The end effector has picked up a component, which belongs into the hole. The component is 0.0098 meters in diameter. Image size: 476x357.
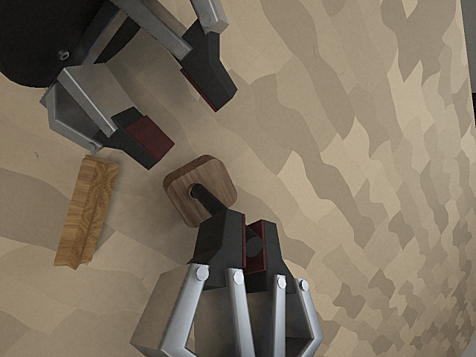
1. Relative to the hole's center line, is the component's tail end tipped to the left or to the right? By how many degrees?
0°
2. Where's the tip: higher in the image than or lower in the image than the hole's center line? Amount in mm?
Higher, 5.5 mm
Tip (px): [197, 189]
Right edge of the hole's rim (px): [202, 191]
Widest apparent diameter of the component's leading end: 13 px
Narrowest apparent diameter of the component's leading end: 12 px
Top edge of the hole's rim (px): [196, 186]
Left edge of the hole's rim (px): [190, 193]
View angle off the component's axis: 25°
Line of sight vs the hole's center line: 26°
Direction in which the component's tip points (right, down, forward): [-0.45, -0.26, 0.85]
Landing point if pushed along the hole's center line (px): [194, 186]
